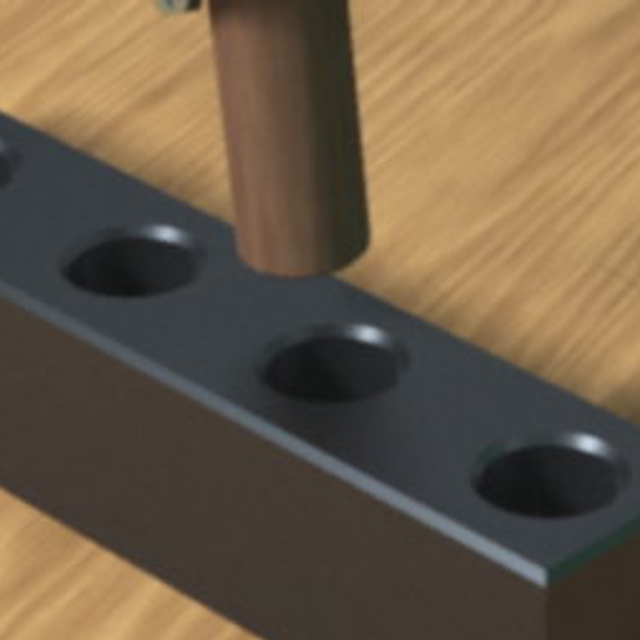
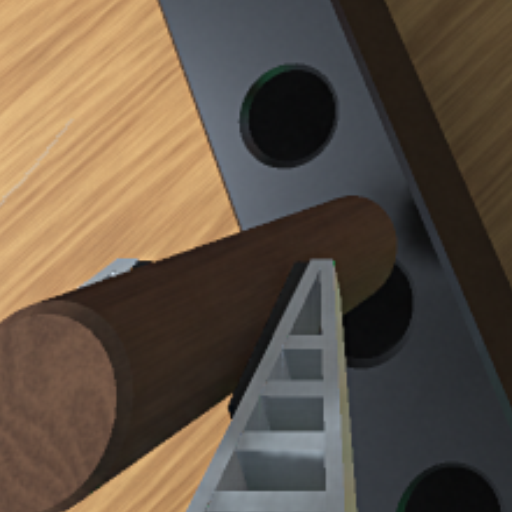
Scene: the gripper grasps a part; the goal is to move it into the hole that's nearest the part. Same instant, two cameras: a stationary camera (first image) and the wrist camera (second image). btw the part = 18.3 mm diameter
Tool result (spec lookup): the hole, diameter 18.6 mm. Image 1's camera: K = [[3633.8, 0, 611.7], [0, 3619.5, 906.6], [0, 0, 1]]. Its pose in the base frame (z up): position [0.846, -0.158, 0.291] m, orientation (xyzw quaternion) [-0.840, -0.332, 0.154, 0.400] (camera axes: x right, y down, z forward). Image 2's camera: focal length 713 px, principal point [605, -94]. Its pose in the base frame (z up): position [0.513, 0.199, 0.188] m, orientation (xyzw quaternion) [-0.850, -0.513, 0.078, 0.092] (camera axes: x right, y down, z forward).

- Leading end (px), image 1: [305, 248]
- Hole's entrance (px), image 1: [332, 363]
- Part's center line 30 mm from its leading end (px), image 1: [283, 48]
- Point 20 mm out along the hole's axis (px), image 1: [326, 232]
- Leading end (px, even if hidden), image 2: [351, 247]
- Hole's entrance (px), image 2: [364, 308]
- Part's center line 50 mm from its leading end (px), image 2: [166, 342]
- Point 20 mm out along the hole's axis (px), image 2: [320, 345]
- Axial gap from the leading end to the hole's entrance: 10.6 mm
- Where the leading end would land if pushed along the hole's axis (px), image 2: [371, 235]
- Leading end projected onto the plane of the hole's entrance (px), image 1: [308, 316]

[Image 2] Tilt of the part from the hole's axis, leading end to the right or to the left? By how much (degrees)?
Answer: Right, 2.9°

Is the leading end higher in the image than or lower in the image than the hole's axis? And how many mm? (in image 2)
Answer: Higher, 13.2 mm

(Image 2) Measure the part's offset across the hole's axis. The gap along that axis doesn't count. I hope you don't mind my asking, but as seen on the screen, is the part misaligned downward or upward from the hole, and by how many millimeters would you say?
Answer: Upward, 13.2 mm
